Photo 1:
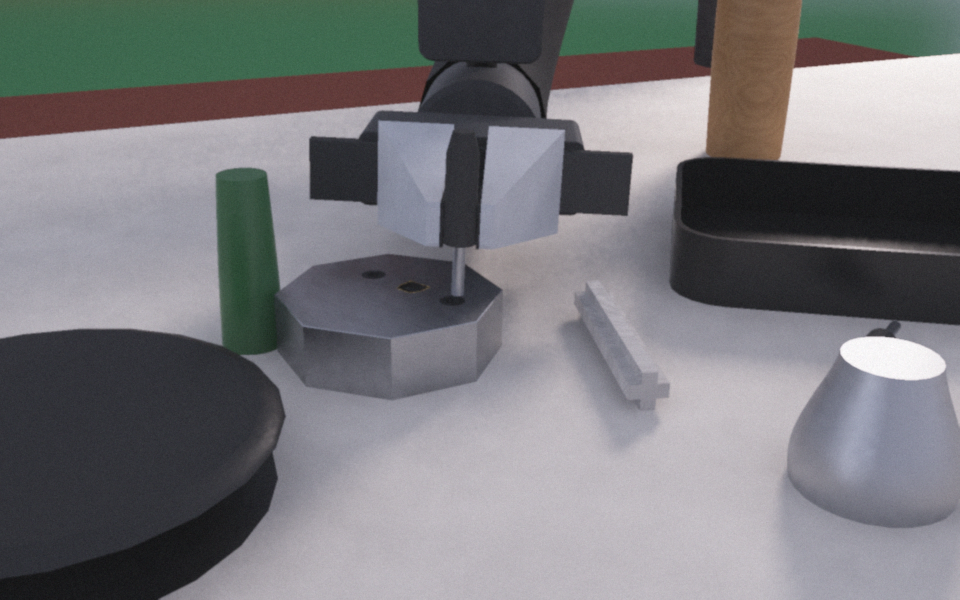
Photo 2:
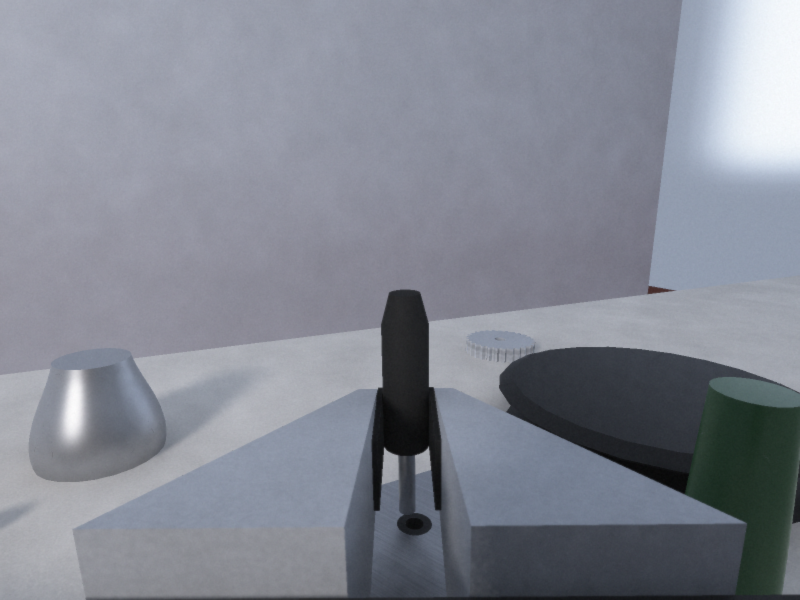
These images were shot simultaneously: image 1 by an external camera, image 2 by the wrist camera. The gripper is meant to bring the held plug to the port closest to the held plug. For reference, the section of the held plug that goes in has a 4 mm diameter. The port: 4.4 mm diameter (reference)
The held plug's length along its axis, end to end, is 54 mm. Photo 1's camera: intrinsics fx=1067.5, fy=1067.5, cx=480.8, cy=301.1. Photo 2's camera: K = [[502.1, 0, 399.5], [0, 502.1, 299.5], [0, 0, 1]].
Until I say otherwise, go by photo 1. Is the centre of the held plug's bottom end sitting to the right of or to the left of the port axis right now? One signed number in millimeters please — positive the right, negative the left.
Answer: 1.6

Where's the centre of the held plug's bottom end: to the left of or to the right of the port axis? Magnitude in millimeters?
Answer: Right, 1.6 mm

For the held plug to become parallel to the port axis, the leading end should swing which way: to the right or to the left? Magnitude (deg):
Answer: Right, 1.8 deg

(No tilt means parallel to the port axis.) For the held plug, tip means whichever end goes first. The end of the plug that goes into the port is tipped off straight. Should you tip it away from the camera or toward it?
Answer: away

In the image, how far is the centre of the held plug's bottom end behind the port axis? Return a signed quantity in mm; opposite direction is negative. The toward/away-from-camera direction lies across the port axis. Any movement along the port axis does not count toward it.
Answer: -1.3

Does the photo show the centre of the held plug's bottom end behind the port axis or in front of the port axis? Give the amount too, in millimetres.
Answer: In front, 1.3 mm

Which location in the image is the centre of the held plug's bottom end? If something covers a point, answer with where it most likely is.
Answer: (457, 295)

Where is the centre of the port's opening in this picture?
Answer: (452, 300)

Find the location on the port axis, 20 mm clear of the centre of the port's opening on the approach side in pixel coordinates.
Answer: (452, 243)

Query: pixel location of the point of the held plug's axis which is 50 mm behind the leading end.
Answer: (463, 143)

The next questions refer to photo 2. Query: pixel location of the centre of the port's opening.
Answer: (414, 523)

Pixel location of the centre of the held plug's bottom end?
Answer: (407, 511)

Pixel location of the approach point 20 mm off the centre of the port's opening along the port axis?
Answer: (416, 447)

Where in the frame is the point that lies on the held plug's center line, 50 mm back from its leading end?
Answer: (404, 310)

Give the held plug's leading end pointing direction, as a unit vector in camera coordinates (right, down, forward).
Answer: [0.01, 0.97, 0.23]

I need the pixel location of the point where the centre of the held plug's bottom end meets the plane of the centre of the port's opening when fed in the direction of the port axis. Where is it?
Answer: (407, 520)

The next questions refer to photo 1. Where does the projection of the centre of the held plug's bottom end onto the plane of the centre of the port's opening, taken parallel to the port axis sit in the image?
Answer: (457, 302)
